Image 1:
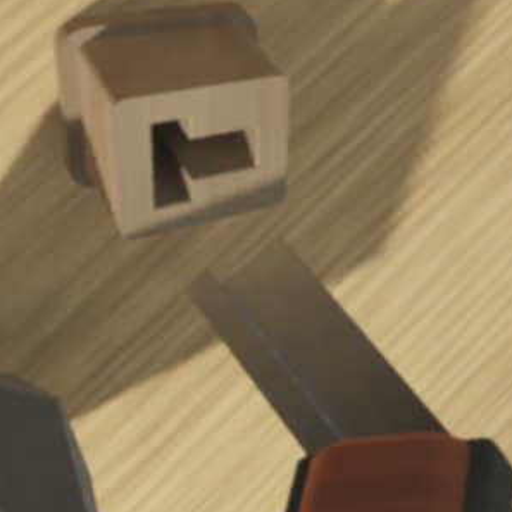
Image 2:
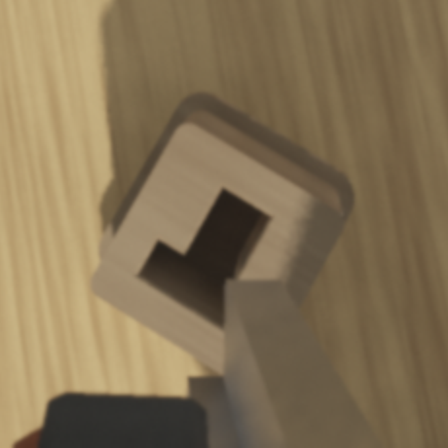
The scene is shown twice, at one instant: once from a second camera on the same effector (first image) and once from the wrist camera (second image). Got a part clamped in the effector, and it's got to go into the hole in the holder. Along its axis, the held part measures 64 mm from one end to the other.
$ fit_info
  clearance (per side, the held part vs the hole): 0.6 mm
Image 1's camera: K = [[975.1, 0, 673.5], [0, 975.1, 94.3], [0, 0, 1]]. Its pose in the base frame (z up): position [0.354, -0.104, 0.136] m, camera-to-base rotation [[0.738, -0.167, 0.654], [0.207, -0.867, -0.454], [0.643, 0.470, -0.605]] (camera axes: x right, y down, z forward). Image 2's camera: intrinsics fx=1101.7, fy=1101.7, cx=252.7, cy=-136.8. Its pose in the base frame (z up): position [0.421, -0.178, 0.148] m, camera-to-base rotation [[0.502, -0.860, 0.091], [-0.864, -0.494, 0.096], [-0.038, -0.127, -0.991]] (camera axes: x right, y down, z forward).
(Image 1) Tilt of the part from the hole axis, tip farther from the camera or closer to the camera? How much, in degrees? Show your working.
If it were straight, the part would be seen about 44° from end-on
It's seen about 51° from end-on
Its tail end leans 51 - 44 = 7° farther from the camera, so its tip points closer to the camera
=> 7° closer

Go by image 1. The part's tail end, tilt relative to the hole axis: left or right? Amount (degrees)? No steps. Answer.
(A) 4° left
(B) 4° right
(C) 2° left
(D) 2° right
B

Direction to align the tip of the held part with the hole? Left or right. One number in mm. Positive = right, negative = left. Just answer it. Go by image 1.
3.8

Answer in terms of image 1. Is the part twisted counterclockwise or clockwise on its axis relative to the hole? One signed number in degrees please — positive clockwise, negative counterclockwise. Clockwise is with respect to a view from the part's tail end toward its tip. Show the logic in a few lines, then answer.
Across its tip, its midline runs from (206, 309) to (290, 246)
Matched to the hole, that would run from (200, 295) to (293, 260)
So it's rolled about 29° counterclockwise
=> -29

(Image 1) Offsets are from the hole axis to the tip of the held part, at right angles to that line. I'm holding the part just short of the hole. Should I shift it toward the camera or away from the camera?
I should shift it toward the camera.

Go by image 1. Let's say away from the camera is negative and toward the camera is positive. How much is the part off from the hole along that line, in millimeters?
-5.0 mm
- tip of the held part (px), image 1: (248, 277)
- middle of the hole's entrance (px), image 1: (206, 157)
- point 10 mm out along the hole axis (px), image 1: (234, 196)
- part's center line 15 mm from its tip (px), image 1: (311, 355)
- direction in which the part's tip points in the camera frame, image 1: [-0.70, -0.52, 0.49]
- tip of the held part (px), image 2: (251, 346)
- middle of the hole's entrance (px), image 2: (217, 253)
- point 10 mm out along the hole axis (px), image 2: (210, 275)
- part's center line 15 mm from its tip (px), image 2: (268, 392)
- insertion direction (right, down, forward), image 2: [0.04, 0.13, 0.99]
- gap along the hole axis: 18.9 mm
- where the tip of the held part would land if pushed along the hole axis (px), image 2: (258, 294)
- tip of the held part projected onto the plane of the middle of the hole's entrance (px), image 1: (196, 196)

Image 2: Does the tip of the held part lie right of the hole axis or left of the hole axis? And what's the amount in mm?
4.6 mm right

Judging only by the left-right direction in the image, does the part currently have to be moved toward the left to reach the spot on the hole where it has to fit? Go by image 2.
Yes
